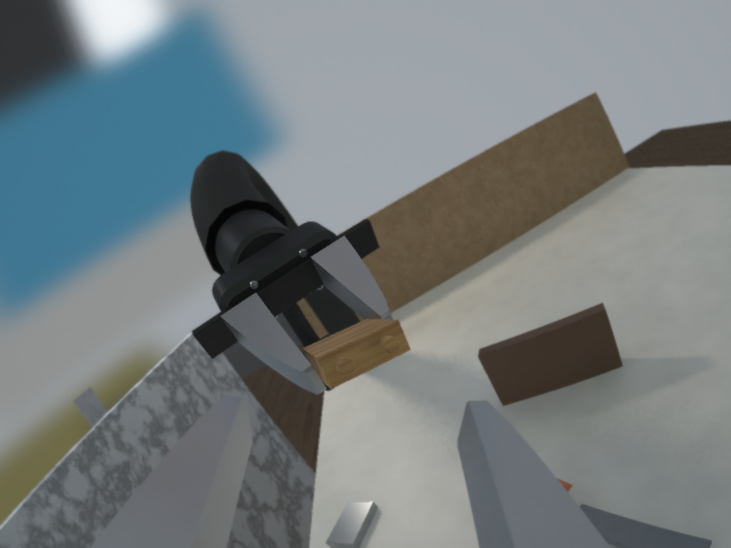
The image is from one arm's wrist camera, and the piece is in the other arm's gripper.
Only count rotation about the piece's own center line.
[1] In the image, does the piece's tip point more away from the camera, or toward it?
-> Toward

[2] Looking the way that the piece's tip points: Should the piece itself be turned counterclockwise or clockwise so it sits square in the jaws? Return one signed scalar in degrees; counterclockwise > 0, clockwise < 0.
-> -11

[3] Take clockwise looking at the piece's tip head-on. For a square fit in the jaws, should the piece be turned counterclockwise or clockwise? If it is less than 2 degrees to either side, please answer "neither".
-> Counterclockwise

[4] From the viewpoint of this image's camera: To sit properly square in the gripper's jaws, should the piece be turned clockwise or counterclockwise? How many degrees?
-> 11 degrees counterclockwise
